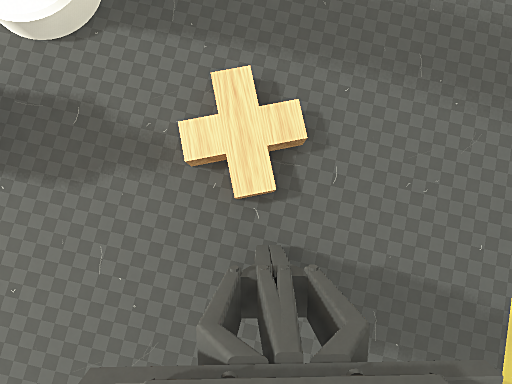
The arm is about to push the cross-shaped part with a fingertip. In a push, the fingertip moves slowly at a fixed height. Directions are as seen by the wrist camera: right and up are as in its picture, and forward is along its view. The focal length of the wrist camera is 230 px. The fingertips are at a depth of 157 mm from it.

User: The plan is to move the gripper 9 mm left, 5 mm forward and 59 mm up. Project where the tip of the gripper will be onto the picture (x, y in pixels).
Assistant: [255, 175]

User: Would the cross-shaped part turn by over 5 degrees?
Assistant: No
